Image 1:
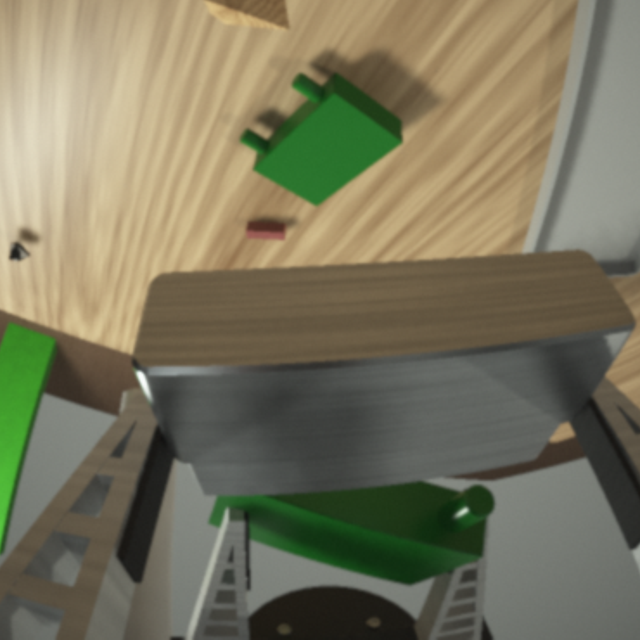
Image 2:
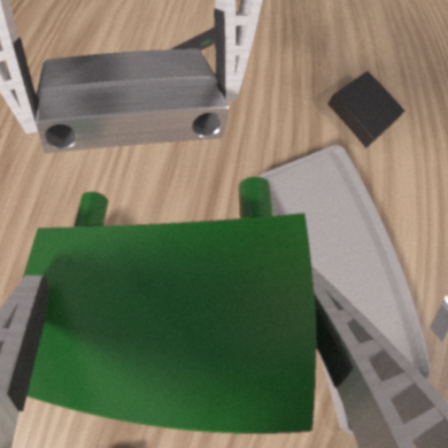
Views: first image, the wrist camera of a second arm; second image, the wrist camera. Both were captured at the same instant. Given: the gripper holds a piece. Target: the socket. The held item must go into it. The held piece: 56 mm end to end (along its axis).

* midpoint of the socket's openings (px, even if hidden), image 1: [373, 453]
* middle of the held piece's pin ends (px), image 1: [391, 474]
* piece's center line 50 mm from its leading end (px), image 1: [324, 531]
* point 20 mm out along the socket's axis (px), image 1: [362, 496]
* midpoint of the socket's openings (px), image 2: [135, 130]
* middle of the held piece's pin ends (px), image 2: [169, 191]
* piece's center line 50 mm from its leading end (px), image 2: [145, 391]
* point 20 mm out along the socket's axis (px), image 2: [144, 181]
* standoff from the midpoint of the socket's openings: 20.6 mm
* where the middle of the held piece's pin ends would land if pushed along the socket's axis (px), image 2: [157, 139]
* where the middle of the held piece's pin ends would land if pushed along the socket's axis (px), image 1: [406, 426]
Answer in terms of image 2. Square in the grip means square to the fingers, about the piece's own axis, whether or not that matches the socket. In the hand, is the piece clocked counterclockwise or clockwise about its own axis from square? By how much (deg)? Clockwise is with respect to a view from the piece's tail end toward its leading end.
counterclockwise, 19°
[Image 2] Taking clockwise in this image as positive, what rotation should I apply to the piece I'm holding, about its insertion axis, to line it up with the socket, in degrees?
+19°
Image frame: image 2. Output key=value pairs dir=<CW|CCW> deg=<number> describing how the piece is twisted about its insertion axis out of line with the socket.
dir=CCW deg=19
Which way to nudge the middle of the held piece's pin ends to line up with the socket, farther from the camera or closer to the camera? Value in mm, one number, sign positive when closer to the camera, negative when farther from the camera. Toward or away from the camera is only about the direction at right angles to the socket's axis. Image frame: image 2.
5.8
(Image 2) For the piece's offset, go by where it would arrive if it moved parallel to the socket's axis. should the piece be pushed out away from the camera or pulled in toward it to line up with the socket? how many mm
pulled in toward the camera, 5.8 mm
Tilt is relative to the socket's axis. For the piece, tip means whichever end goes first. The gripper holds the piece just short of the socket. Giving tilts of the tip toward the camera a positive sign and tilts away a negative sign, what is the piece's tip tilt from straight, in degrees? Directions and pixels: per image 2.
+2°
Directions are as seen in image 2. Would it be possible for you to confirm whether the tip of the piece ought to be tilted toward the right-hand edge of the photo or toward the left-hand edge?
It ought to be tilted toward the left-hand edge.
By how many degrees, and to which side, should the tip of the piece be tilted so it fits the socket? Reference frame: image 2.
15° to the left
